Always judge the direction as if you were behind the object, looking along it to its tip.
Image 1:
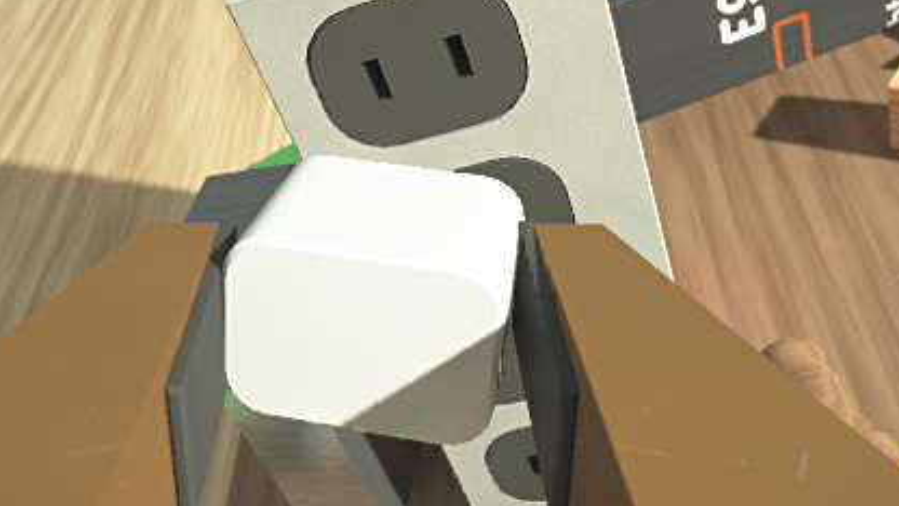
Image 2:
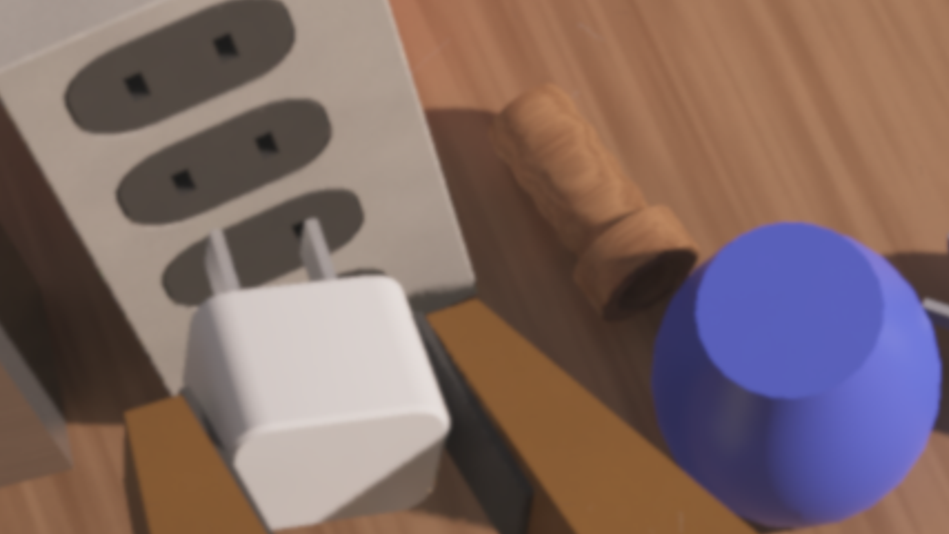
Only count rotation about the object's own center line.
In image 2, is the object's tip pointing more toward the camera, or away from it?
away
